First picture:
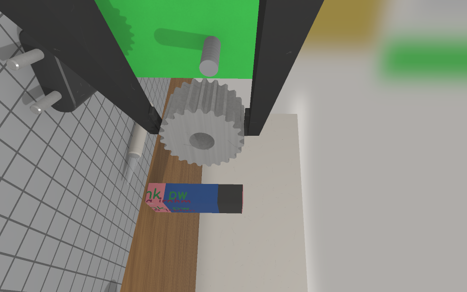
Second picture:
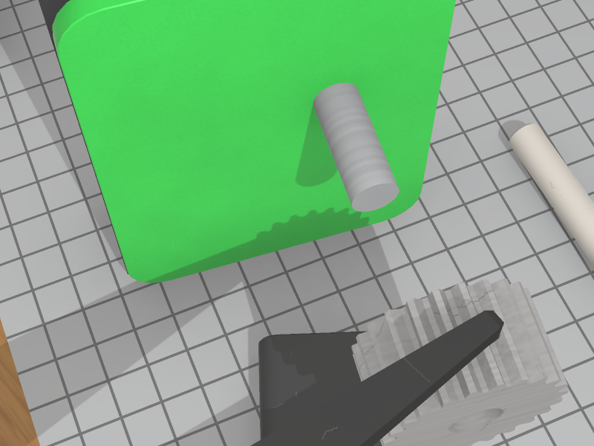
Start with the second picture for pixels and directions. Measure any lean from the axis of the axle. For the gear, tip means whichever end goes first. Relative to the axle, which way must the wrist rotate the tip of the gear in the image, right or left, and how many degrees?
Left, 2 degrees
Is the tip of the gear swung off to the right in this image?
Yes.
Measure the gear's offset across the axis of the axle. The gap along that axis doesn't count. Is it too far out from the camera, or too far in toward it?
Too far in toward the camera, 1 mm.
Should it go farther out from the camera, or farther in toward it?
Farther out from the camera, 1 mm.
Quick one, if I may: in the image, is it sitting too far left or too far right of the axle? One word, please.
right
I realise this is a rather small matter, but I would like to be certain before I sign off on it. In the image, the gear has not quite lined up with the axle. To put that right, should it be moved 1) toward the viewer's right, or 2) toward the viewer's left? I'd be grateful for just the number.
2
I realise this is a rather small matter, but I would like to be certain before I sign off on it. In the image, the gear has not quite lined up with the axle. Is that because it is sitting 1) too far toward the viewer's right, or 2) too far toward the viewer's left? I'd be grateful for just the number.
1
